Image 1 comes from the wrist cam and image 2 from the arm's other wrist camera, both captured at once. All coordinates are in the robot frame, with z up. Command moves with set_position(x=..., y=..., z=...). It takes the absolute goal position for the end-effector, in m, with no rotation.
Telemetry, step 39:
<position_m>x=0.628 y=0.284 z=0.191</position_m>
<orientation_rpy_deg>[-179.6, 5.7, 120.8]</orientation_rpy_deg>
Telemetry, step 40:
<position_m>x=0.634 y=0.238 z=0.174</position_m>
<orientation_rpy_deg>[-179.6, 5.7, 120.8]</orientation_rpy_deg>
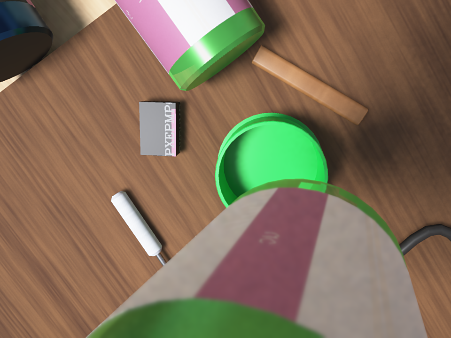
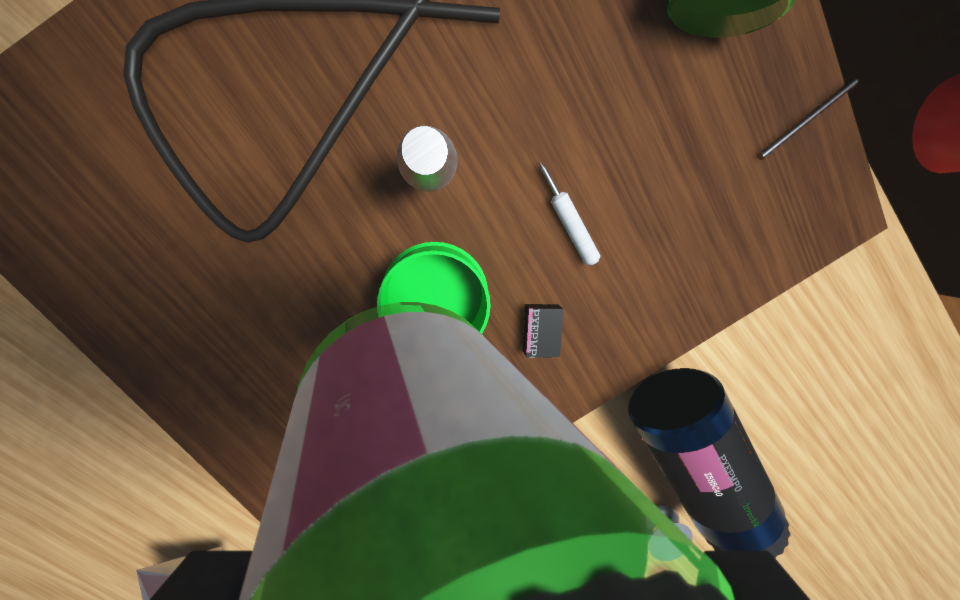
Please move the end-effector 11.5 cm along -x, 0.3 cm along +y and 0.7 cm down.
set_position(x=0.519, y=0.241, z=0.167)

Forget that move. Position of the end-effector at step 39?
x=0.628 y=0.284 z=0.191

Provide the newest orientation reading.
[-179.6, 5.7, 120.8]

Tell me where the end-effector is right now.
x=0.634 y=0.238 z=0.174
